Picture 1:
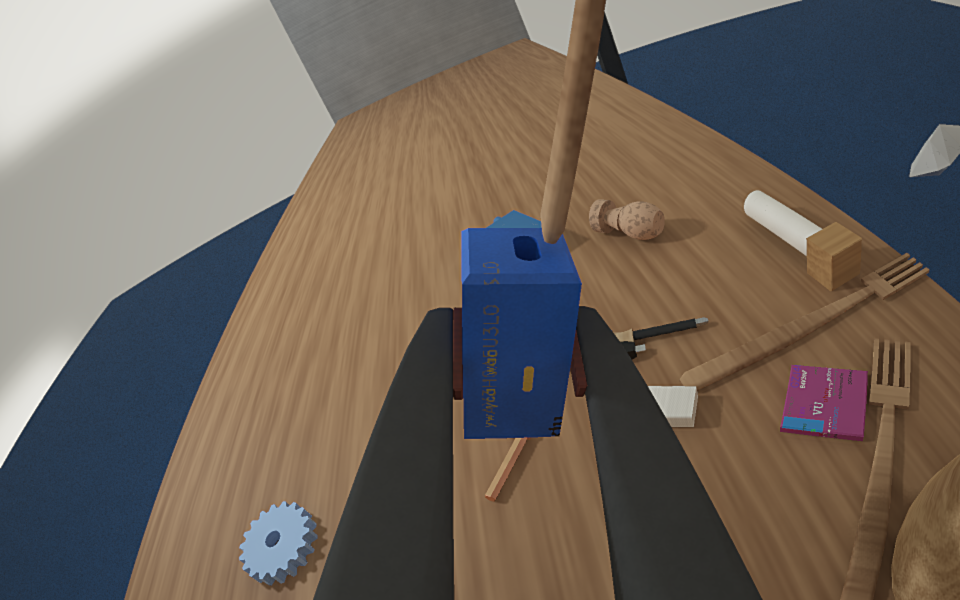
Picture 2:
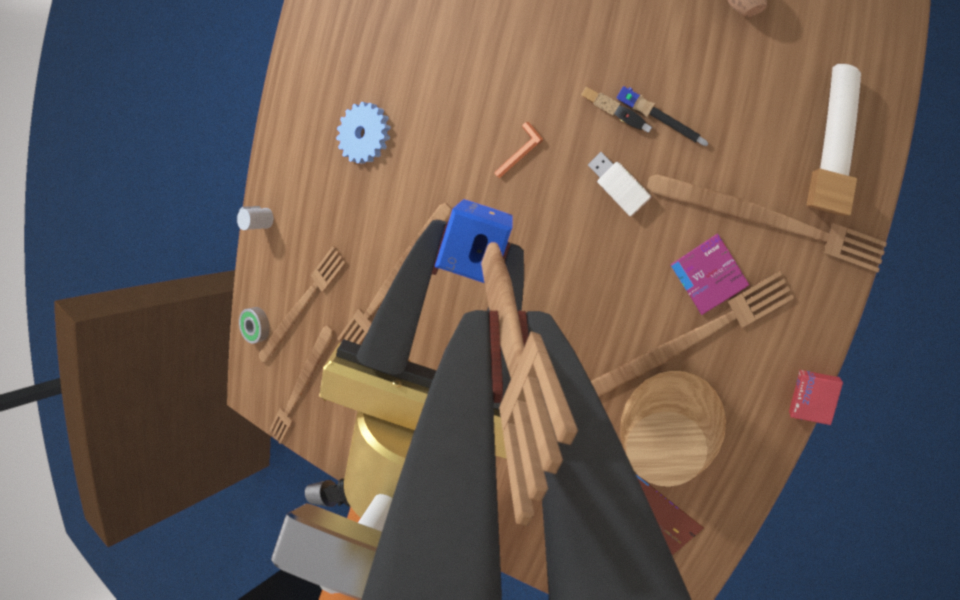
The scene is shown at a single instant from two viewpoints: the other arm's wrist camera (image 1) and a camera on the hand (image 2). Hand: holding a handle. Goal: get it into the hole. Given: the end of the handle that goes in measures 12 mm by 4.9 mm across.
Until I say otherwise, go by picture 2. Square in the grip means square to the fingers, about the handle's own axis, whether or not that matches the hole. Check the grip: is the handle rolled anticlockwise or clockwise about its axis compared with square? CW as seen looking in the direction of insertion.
Clockwise

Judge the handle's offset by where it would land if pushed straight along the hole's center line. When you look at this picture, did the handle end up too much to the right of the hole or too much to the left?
right

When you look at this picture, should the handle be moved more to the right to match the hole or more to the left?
left

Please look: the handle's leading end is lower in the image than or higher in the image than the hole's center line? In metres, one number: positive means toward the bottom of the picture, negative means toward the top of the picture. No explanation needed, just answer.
0.0017

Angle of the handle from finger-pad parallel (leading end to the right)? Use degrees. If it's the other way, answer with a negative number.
0

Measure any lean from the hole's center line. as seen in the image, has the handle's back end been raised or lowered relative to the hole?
it's been lowered.

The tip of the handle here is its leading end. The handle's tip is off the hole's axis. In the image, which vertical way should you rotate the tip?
Down

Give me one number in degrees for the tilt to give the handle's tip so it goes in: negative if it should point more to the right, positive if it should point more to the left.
-6°

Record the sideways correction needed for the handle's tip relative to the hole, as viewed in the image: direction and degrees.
Right, 6°

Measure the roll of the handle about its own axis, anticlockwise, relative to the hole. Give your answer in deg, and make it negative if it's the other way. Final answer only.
-2

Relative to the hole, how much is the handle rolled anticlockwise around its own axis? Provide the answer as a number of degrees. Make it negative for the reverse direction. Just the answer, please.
-2
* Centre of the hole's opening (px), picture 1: (526, 247)
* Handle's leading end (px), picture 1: (549, 237)
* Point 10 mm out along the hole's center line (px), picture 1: (528, 209)
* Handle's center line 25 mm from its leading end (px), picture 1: (567, 136)
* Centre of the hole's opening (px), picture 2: (478, 248)
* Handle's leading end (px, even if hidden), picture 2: (489, 253)
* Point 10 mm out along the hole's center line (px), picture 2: (476, 252)
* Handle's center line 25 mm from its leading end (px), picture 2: (493, 268)
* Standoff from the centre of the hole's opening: 0.0029 m
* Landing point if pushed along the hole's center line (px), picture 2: (490, 252)
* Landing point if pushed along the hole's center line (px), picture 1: (548, 247)

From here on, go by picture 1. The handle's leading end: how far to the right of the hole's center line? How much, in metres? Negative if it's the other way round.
0.0052

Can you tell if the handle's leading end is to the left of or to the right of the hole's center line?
Right
